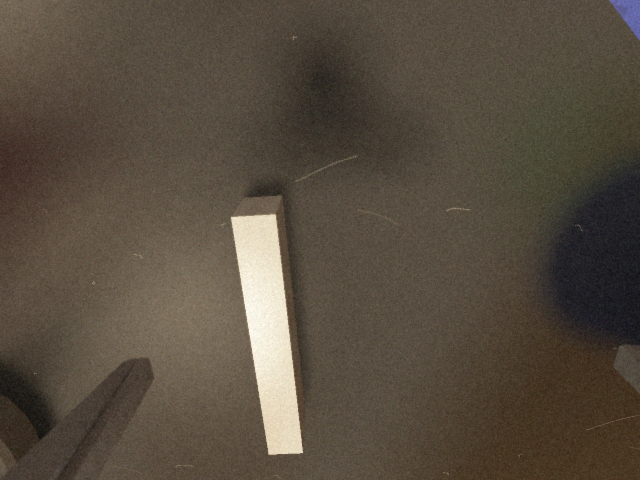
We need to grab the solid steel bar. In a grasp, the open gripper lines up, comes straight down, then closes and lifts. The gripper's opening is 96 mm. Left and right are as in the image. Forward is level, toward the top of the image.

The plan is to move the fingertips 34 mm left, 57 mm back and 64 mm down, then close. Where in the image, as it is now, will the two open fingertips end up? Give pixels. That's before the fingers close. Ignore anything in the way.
(153, 374) and (386, 368)

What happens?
The fingers miss it, and close on air.

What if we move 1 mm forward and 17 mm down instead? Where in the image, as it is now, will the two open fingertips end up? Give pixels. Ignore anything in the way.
(179, 316) and (568, 304)

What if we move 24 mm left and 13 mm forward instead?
(24, 313) and (510, 299)

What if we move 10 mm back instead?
(159, 402) and (602, 391)

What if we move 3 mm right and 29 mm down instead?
(205, 297) and (555, 287)

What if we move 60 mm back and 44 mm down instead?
(225, 418) and (486, 412)

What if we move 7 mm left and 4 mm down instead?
(126, 354) and (567, 342)

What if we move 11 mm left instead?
(101, 366) and (561, 354)
